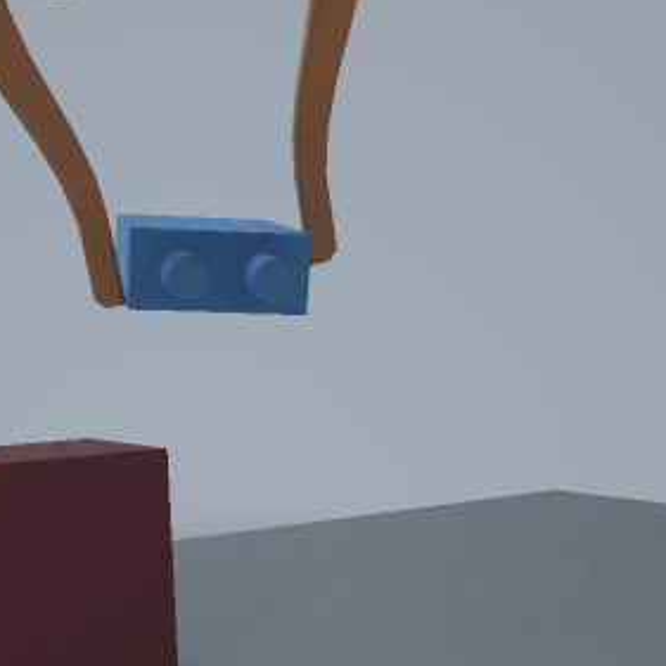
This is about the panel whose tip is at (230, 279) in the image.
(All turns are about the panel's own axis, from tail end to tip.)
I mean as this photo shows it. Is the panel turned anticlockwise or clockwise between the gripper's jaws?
clockwise

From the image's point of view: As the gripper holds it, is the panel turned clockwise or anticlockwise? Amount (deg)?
clockwise, 14 deg
